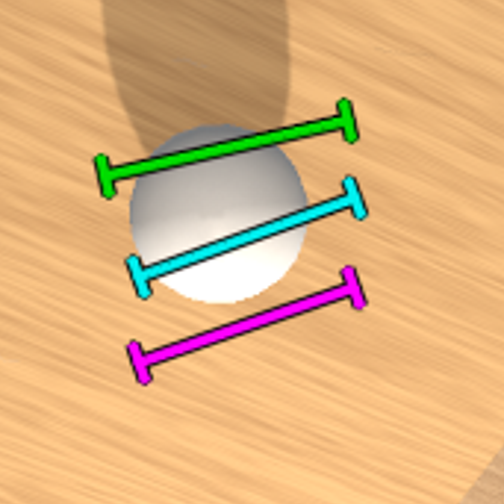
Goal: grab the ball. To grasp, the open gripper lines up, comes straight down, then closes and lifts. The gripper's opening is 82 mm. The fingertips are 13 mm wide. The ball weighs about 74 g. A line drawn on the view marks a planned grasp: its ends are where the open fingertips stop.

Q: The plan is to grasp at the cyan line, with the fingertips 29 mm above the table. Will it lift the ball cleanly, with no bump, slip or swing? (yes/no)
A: yes
